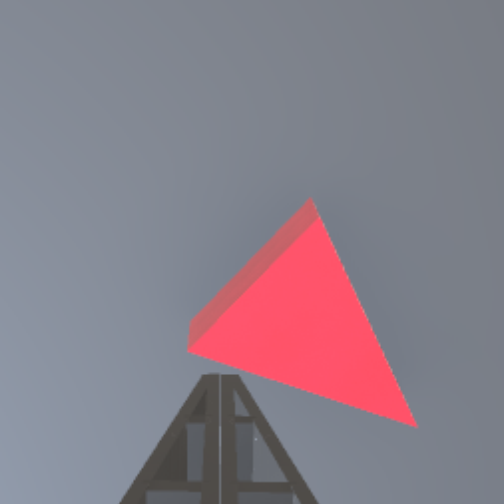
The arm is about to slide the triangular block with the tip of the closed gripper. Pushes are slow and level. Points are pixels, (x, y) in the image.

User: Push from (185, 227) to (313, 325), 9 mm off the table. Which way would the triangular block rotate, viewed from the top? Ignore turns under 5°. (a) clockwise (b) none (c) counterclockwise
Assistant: b
